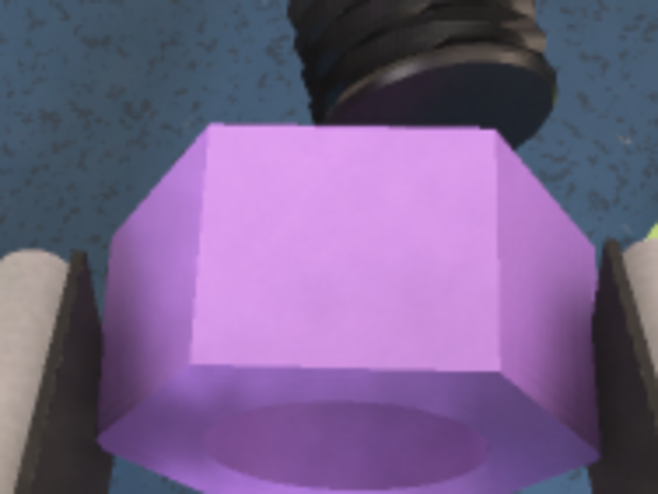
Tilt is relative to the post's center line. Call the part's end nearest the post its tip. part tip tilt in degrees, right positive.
12

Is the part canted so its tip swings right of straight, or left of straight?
Right

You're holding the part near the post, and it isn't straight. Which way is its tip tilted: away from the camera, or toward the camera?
away

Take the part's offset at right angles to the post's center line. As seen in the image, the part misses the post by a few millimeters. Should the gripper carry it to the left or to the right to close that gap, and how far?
To the right, 8.6 mm

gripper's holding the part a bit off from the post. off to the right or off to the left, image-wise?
to the left

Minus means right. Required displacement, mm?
-8.6 mm
